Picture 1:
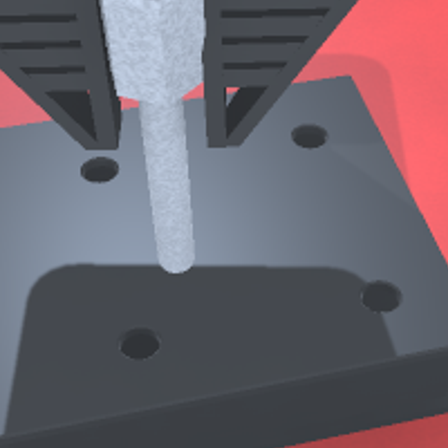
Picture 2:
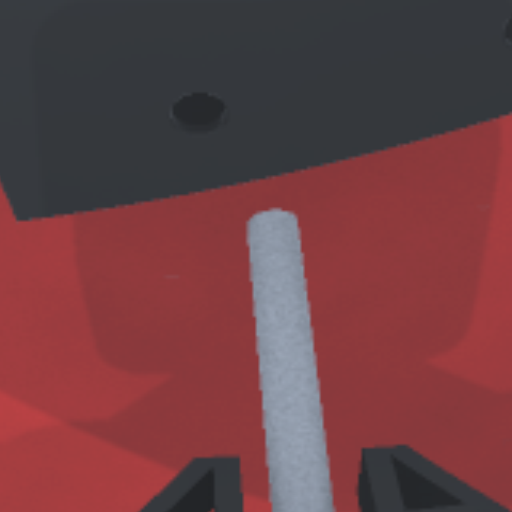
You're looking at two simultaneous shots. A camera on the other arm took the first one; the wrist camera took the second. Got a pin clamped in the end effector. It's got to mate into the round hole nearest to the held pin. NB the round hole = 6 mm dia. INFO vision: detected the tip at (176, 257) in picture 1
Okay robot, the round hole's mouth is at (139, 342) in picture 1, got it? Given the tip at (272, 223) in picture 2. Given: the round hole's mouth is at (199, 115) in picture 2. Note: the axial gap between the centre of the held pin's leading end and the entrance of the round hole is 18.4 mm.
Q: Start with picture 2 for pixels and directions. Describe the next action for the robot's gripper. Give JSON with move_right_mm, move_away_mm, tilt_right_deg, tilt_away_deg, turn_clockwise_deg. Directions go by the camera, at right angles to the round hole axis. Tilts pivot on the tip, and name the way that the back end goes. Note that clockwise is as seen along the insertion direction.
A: {"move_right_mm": -6.2, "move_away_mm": -0.8, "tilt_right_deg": 1, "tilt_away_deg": -11, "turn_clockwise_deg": 0}
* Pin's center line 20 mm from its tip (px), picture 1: (167, 167)
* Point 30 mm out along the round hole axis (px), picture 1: (123, 193)
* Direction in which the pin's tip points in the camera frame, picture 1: [0.00, 0.53, 0.85]
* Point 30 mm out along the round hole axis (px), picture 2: (213, 308)
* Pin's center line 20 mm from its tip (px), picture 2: (290, 395)
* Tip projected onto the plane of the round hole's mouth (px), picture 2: (256, 114)
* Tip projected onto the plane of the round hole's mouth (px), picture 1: (182, 343)

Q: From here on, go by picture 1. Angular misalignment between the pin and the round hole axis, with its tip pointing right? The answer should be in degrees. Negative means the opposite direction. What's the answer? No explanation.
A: 1

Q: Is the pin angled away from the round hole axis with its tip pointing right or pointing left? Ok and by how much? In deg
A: 1 deg right
